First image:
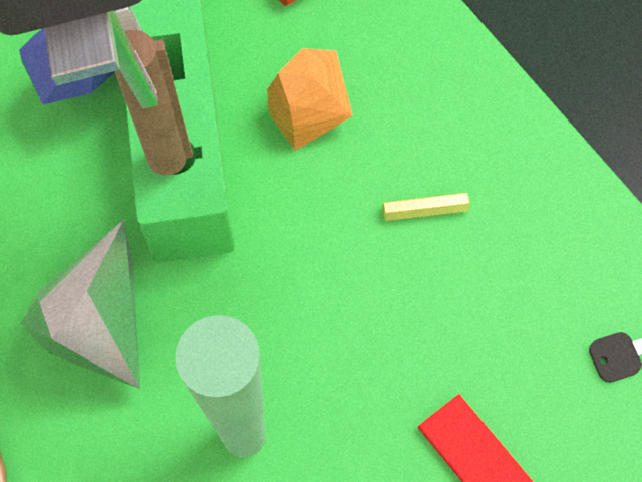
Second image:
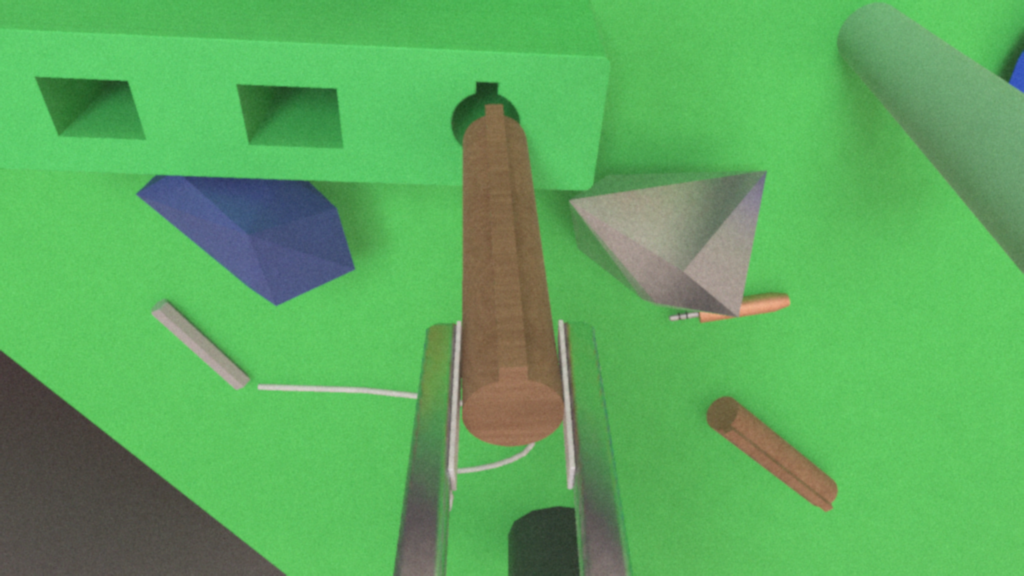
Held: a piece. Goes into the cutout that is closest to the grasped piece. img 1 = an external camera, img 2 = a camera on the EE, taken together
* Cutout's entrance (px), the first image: (174, 155)
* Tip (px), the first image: (166, 157)
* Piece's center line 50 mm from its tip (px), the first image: (152, 111)
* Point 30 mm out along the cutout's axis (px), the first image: (166, 127)
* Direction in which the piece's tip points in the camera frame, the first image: [0.00, 0.35, 0.94]
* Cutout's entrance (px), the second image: (485, 125)
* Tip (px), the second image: (494, 144)
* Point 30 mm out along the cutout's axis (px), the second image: (484, 176)
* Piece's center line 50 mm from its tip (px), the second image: (501, 242)
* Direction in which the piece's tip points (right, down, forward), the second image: [-0.05, -0.64, 0.76]
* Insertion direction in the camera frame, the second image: [-0.02, -0.64, 0.77]
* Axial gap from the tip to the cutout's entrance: 4.5 mm
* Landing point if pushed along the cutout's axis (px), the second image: (494, 137)
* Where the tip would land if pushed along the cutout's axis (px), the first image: (167, 161)
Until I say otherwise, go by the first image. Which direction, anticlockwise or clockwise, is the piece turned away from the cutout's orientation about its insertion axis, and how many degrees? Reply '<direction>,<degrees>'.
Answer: anticlockwise,4
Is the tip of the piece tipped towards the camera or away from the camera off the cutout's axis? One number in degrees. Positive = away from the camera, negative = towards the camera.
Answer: +2
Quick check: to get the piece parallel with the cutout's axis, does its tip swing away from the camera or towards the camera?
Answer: Towards
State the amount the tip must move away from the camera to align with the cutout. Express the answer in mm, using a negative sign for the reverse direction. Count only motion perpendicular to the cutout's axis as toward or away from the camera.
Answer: +2.3
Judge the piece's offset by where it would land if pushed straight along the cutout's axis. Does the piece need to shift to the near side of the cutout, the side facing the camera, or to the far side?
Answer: far
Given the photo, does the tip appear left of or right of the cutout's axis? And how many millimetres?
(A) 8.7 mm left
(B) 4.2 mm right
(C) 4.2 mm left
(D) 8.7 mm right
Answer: C
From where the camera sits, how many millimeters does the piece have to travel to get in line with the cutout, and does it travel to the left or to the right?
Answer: 4.2 mm, to the right
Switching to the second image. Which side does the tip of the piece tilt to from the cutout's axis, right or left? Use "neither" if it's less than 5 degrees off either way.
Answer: neither
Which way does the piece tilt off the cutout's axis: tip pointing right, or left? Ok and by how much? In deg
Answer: Left, 2 degrees
